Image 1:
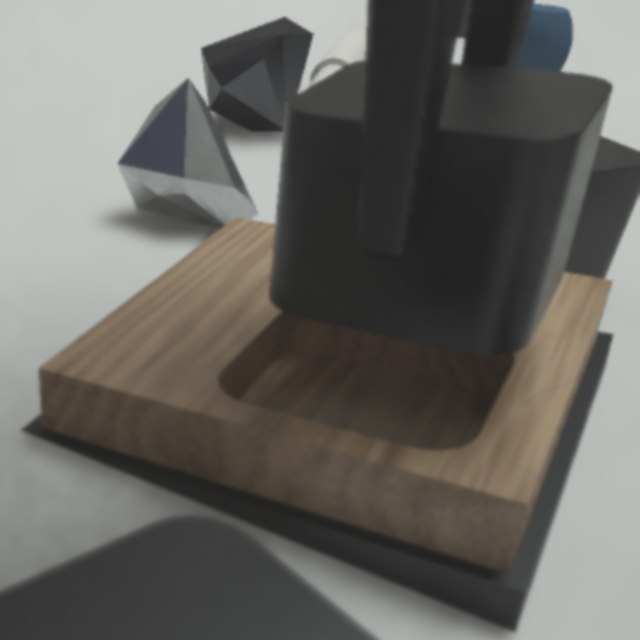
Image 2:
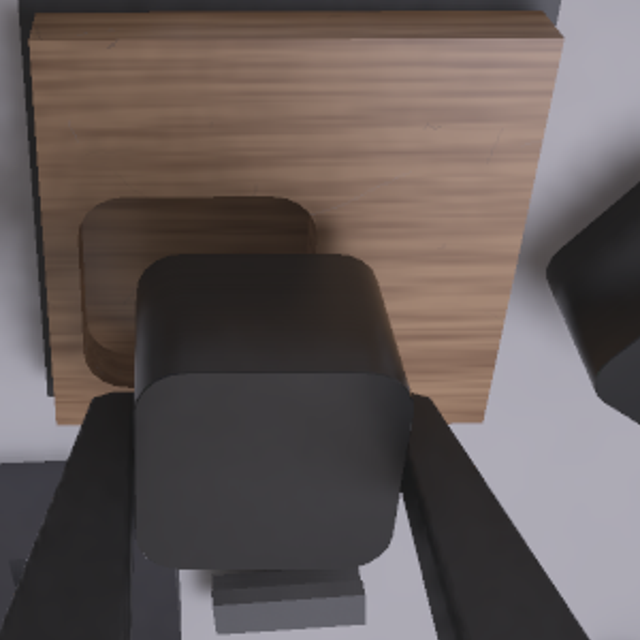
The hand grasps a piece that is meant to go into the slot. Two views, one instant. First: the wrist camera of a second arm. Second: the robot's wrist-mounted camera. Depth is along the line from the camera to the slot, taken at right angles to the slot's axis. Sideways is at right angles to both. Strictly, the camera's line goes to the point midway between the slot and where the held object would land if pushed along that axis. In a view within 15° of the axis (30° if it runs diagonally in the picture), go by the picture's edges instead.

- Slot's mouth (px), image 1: (367, 367)
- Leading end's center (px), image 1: (415, 287)
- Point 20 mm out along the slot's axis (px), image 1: (387, 235)
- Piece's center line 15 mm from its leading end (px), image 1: (433, 184)
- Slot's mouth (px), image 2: (196, 297)
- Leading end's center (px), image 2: (253, 351)
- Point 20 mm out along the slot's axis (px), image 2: (200, 378)
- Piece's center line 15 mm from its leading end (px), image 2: (261, 417)
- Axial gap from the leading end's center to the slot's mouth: 1.0 cm
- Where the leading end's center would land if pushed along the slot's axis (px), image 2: (248, 313)
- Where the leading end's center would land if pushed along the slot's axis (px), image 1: (404, 348)
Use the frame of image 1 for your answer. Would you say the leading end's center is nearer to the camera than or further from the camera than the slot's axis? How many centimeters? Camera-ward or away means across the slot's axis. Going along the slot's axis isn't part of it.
Further, 0.7 cm
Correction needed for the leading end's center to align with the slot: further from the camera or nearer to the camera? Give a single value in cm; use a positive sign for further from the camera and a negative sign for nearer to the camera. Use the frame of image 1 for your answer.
-0.7
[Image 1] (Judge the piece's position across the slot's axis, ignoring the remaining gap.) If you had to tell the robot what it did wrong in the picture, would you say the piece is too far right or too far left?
I'd say it's too far right.
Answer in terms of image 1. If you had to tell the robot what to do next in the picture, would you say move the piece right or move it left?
I'd say move it left.
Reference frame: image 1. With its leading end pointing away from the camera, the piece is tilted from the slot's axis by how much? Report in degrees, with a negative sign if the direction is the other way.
0
